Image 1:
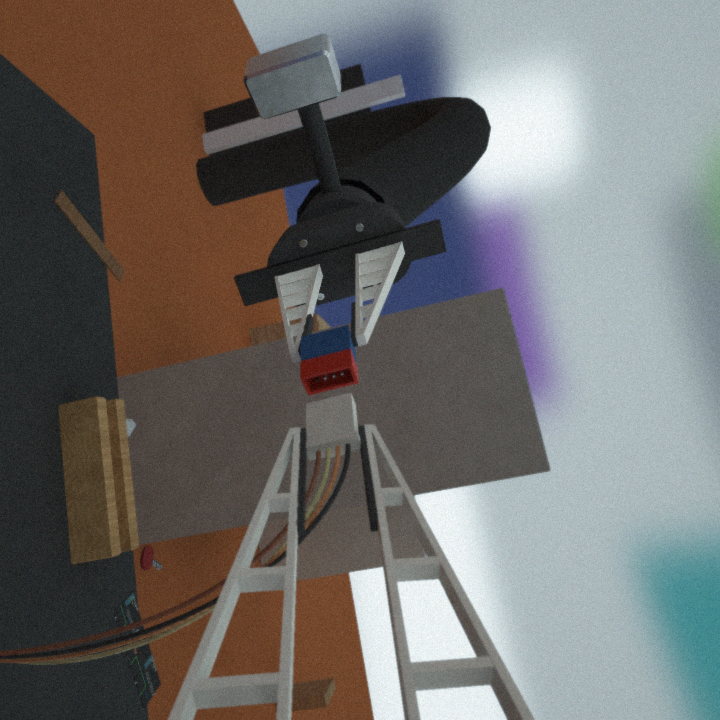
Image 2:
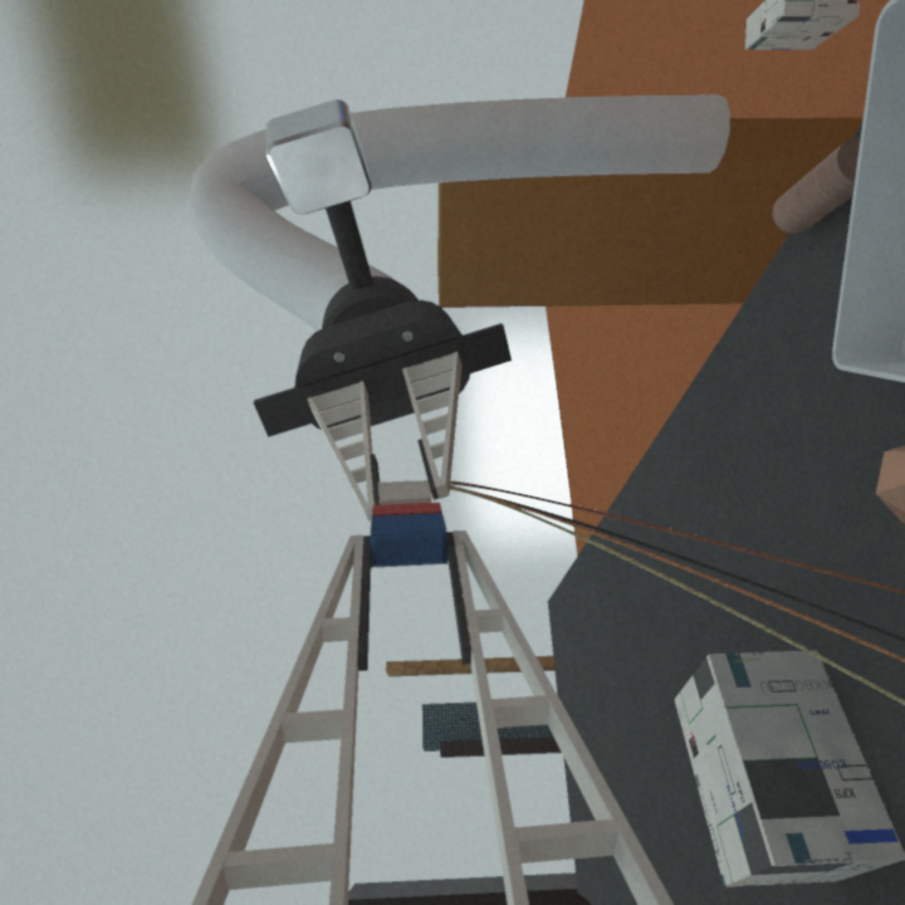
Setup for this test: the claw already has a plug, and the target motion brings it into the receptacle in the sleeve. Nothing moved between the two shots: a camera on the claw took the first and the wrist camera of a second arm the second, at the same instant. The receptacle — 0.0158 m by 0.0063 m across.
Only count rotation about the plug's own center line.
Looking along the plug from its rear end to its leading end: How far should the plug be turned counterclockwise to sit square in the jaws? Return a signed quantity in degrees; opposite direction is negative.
-16
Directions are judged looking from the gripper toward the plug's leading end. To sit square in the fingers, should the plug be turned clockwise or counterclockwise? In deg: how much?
16° clockwise
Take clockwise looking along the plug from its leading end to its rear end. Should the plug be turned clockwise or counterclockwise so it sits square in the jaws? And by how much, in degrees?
16° counterclockwise
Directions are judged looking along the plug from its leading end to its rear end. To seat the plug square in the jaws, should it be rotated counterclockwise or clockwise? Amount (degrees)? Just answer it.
16° counterclockwise
